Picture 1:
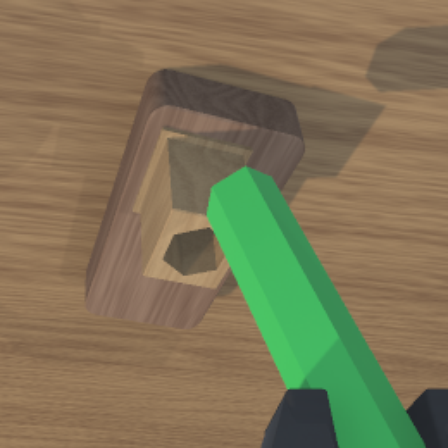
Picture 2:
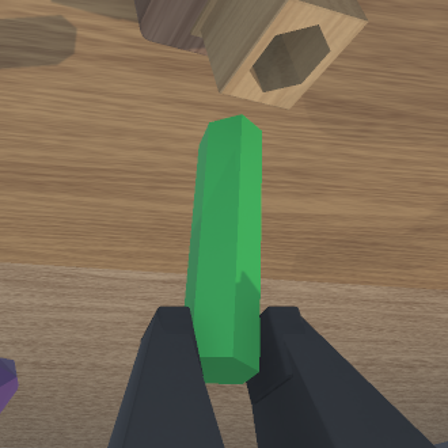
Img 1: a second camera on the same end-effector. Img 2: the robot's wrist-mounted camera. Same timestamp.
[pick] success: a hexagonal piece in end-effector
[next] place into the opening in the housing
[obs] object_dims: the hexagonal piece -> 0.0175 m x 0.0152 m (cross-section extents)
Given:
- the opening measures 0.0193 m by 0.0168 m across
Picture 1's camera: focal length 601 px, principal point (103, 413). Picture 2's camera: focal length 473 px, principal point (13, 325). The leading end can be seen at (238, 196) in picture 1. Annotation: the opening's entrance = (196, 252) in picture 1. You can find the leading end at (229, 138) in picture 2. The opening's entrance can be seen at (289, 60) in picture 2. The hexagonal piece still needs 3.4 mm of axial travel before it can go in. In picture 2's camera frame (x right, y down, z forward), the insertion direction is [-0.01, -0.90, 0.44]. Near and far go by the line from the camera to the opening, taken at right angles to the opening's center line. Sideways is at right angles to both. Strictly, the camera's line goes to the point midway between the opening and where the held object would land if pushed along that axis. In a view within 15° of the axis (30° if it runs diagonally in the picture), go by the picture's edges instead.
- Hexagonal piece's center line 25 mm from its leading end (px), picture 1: (276, 269)
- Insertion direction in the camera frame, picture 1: [0.01, -0.87, 0.50]
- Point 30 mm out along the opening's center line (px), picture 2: (323, 143)
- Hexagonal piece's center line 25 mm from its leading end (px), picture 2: (226, 202)
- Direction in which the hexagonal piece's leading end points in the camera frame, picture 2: [0.23, -0.88, 0.42]
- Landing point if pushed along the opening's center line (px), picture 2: (227, 130)
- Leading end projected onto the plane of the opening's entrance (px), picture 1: (236, 187)
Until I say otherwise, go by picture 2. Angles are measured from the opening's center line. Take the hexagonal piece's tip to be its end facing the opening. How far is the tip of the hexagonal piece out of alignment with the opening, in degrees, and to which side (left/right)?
11 degrees, right
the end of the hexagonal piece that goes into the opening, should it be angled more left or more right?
left
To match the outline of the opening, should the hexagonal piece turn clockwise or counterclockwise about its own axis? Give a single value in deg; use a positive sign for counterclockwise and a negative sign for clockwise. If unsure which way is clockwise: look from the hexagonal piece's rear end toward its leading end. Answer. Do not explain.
-14
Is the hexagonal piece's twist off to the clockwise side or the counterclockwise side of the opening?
counterclockwise
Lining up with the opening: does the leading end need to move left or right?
Right
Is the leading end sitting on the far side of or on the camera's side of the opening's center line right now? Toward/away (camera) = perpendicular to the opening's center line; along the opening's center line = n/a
Far side
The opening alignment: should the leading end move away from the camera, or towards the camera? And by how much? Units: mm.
13 mm towards
